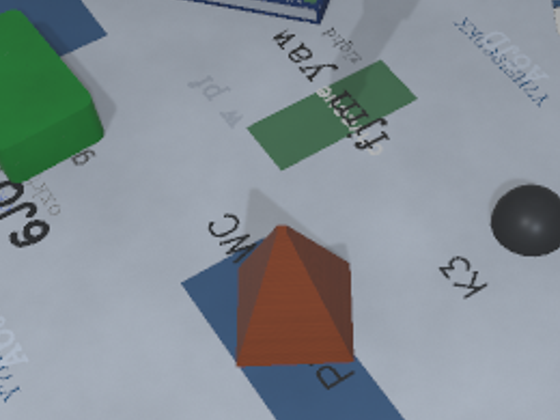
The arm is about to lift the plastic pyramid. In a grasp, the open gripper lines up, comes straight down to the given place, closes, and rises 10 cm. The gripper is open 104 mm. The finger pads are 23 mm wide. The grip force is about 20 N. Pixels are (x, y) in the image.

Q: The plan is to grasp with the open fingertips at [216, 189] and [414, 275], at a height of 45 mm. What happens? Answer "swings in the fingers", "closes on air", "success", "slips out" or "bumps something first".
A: slips out
